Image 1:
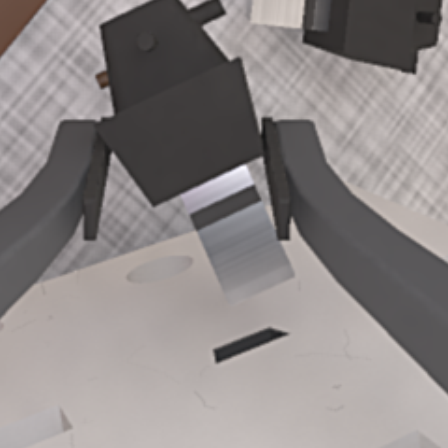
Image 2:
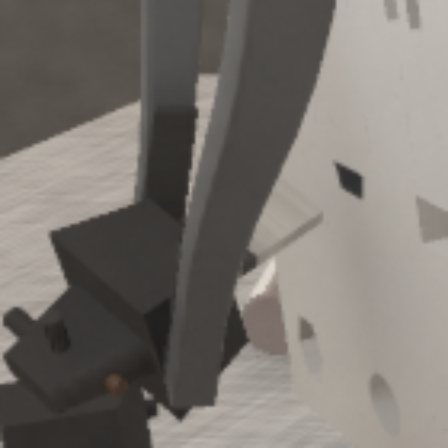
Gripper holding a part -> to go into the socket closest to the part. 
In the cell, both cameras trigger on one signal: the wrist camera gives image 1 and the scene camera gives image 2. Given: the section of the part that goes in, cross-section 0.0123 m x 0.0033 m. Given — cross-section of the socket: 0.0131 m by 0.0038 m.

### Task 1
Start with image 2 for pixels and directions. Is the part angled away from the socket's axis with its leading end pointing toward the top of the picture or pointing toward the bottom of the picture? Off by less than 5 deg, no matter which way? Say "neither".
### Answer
Up
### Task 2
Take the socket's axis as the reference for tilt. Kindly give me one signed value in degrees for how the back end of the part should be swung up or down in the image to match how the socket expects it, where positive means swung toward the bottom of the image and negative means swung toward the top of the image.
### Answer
-20°
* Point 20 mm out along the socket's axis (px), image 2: (230, 209)
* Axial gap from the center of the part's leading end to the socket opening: 6.3 mm
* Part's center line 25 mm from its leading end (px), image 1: (201, 152)
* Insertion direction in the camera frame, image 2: [0.88, -0.20, 0.44]
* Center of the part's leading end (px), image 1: (263, 289)
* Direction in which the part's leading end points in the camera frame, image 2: [0.71, -0.51, 0.48]
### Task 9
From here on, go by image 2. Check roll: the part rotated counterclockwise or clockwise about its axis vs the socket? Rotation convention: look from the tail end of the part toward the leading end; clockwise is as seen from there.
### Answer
Clockwise
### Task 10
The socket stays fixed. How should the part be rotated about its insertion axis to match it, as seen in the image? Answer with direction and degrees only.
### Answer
counterclockwise 25 degrees
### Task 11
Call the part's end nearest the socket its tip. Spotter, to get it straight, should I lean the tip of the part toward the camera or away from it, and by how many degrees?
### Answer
Toward the camera, 4°
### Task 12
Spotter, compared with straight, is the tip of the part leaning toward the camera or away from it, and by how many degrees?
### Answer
Away from the camera, 4°
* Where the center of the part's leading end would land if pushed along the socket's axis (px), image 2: (341, 190)
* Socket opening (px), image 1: (247, 343)
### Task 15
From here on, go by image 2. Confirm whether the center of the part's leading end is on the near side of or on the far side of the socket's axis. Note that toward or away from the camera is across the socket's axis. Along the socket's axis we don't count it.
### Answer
Far side
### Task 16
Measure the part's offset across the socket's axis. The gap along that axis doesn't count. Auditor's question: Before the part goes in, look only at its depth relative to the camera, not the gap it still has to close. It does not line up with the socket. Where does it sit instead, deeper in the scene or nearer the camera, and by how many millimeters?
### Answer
Deeper in the scene, 6.2 mm
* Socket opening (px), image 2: (349, 181)
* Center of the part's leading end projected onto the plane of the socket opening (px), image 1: (269, 325)
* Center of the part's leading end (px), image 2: (303, 199)
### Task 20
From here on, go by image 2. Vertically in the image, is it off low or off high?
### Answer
Low
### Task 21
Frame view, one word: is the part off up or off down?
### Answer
down
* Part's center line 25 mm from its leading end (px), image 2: (177, 284)
